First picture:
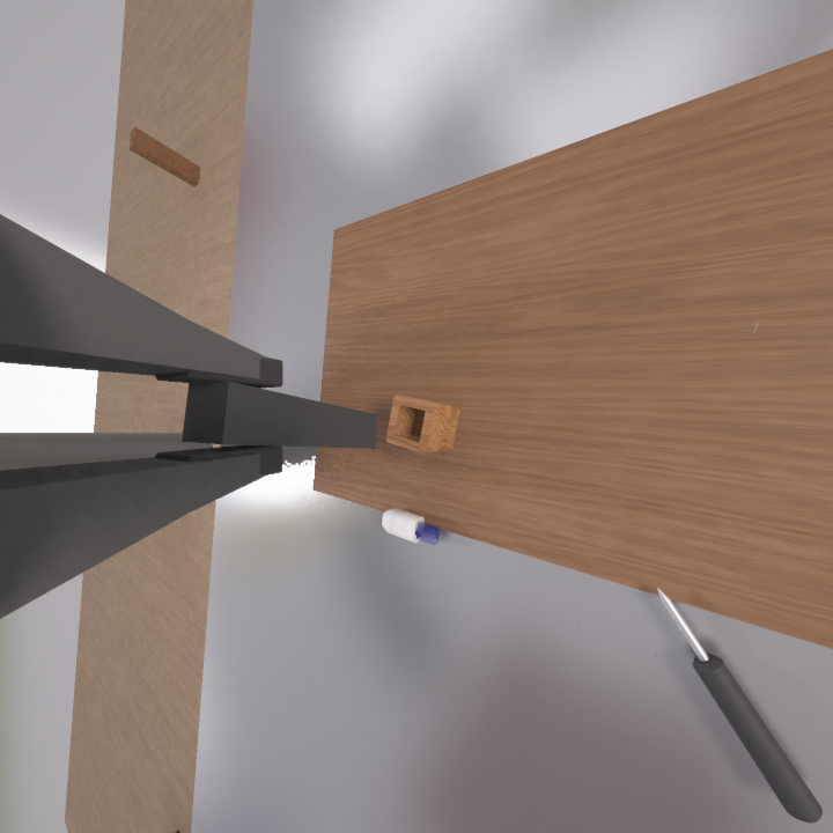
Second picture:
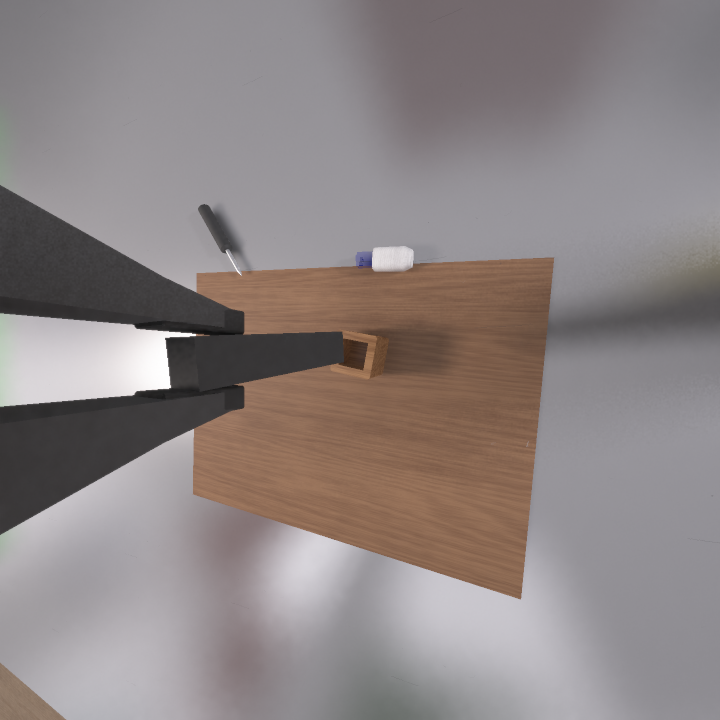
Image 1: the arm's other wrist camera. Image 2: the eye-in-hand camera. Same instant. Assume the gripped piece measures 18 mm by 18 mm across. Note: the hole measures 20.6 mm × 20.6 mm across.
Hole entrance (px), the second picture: [352, 354]
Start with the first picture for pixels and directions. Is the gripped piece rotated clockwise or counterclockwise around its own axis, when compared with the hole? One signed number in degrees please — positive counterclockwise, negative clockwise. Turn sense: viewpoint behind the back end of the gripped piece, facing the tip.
+12
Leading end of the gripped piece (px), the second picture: [330, 346]
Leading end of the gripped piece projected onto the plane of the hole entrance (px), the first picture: [406, 431]
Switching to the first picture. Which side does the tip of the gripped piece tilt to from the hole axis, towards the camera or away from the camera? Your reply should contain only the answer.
Away
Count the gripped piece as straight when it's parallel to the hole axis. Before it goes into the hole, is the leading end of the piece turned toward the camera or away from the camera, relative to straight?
away
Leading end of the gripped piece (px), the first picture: [361, 431]
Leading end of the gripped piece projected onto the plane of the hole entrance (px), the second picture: [355, 347]
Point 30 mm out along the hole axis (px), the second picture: [336, 355]
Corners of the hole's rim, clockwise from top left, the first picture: [399, 404], [425, 410], [419, 442], [393, 435]
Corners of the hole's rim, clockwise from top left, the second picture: [342, 338], [368, 343], [363, 370], [338, 364]
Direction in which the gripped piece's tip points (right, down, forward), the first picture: [0.39, 0.11, 0.92]
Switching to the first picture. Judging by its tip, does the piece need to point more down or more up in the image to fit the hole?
up
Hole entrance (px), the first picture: [409, 423]
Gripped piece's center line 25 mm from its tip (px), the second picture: [302, 350]
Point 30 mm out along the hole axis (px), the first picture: [379, 422]
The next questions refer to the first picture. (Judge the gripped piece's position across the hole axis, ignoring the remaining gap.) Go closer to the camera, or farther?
Closer.
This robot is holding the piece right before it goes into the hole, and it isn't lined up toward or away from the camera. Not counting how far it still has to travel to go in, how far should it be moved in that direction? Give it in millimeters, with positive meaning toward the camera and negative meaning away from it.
+2.1 mm
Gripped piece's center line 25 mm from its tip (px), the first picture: [332, 427]
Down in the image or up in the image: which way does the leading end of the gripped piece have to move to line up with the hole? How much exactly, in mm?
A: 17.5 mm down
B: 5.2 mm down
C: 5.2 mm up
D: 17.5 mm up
C
